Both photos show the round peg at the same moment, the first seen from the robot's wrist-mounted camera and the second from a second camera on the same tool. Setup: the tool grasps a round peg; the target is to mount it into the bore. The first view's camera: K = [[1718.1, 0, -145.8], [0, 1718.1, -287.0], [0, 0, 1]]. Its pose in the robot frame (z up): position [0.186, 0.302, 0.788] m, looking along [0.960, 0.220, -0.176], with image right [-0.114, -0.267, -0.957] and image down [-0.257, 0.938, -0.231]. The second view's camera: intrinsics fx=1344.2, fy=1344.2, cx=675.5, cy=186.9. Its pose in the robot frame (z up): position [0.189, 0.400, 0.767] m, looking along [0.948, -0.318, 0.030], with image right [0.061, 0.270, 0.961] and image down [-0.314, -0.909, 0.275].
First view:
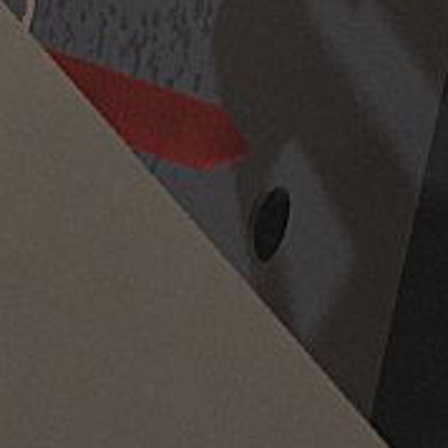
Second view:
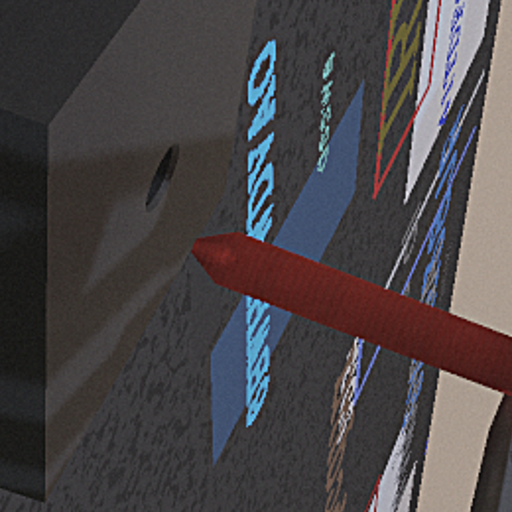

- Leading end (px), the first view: (244, 150)
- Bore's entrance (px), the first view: (267, 221)
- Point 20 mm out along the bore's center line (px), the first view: (10, 128)
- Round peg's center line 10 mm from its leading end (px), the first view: (116, 106)
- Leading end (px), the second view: (194, 245)
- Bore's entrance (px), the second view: (162, 177)
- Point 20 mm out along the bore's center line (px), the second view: (397, 265)
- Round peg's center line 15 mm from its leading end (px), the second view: (367, 311)
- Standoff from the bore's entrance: 4.1 mm
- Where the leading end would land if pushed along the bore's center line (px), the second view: (146, 227)
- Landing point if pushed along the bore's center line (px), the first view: (296, 169)
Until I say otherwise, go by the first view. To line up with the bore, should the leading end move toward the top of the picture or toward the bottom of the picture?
Down
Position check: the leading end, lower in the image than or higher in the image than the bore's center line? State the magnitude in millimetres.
4.1 mm higher
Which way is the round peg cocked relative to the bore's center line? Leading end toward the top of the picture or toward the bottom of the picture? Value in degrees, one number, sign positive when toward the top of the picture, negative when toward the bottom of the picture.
1
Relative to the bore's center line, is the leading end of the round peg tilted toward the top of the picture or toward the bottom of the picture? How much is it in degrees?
1° up
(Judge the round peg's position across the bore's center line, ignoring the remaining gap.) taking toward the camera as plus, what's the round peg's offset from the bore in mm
+2.0 mm
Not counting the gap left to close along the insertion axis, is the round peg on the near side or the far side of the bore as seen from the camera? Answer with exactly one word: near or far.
near
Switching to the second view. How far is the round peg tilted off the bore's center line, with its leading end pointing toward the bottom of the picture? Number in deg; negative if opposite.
-1
